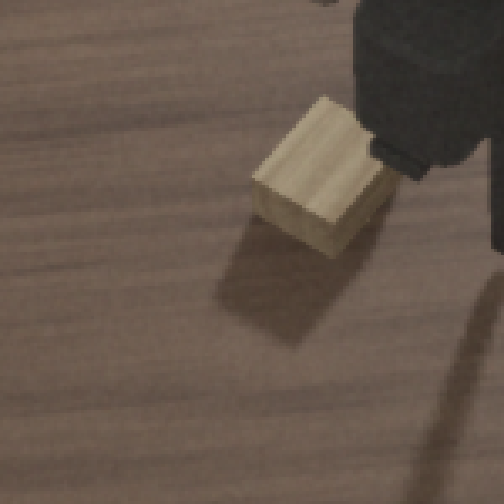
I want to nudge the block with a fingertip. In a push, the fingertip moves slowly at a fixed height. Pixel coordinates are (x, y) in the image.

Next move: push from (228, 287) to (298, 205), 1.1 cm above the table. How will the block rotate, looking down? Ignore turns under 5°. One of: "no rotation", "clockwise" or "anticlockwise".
no rotation
